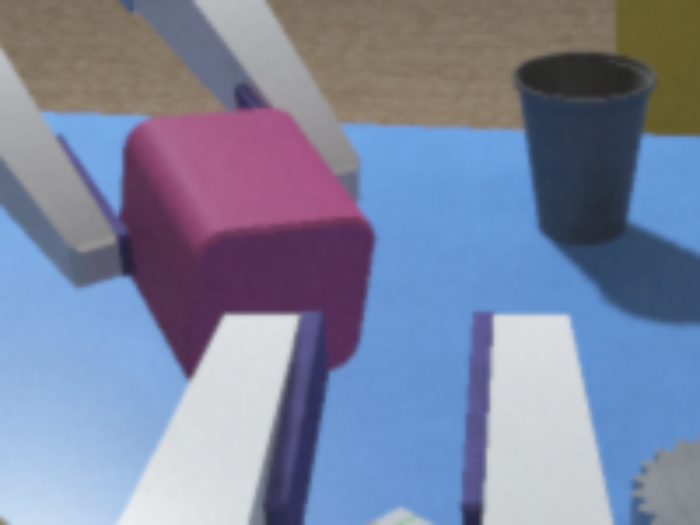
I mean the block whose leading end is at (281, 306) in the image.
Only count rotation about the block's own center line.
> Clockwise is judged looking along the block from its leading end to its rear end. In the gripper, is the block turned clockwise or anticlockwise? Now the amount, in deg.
10.6° clockwise

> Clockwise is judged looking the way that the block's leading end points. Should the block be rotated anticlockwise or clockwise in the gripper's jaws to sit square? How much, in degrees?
10.6° clockwise
